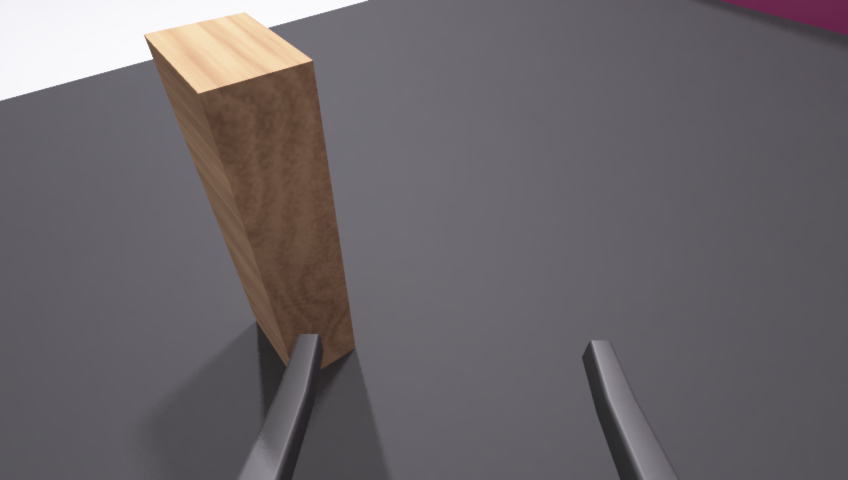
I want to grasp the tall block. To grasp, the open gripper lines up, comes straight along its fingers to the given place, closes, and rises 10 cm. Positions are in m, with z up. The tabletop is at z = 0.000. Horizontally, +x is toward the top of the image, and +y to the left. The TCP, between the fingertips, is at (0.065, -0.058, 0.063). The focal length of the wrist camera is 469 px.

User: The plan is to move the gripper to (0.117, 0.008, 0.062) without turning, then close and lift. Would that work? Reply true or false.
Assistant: true

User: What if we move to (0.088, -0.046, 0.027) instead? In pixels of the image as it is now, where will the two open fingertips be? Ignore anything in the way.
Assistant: (310, 344) and (510, 348)

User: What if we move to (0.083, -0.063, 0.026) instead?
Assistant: (355, 357) and (558, 361)
